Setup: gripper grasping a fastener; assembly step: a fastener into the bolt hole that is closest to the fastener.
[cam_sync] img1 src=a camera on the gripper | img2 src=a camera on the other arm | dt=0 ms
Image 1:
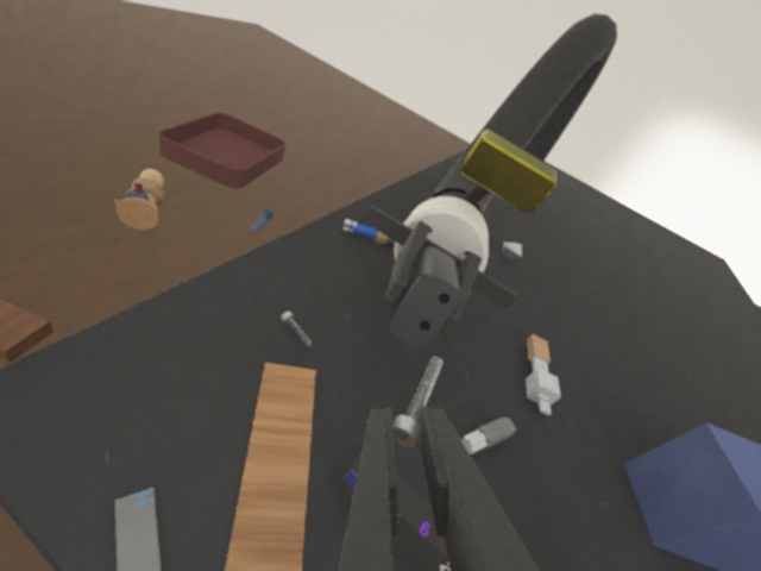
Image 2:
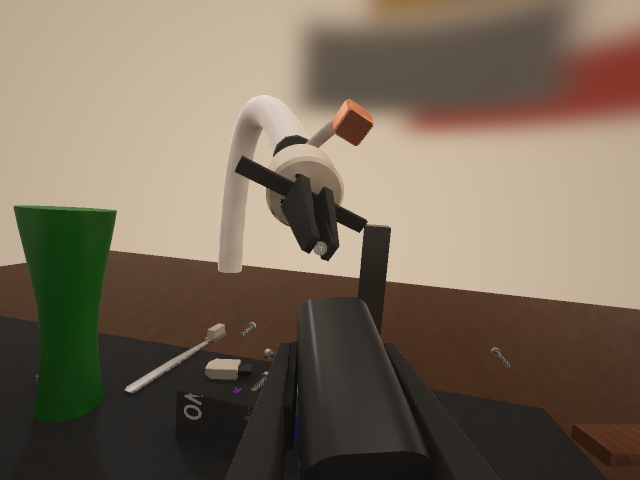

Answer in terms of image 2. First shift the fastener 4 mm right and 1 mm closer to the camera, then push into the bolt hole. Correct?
Not yet. That move goes the wrong way. Tilt the fastener's tail end 4° left and 22° closer to the camera, pivoting on its tip. Shift the fastener 4 mm left and 1 mm closer to the camera. Then guide it straight in.
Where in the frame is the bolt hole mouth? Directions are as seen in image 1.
(444, 298)
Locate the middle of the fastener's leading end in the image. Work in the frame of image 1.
(437, 361)
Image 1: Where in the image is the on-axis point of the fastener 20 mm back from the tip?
(418, 402)
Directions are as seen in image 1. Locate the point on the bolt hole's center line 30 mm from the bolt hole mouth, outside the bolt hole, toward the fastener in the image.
(445, 323)
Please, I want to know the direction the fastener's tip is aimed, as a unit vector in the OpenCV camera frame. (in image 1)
[0.44, -0.55, 0.71]
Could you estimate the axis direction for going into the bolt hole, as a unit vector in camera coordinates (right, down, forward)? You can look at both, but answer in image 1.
[0.17, -0.36, 0.92]
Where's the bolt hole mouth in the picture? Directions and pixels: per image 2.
(320, 316)
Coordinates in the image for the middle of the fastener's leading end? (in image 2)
(317, 249)
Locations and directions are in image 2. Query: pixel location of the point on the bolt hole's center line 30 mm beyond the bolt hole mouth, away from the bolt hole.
(314, 278)
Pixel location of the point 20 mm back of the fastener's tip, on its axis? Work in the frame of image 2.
(319, 248)
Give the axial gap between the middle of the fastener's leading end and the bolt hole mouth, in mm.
65
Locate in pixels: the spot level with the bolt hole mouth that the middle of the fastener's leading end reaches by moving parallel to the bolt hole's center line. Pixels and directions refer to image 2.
(332, 316)
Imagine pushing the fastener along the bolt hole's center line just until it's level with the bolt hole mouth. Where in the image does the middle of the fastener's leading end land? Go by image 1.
(436, 295)
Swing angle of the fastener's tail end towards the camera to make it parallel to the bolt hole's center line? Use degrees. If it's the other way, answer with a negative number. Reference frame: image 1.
14
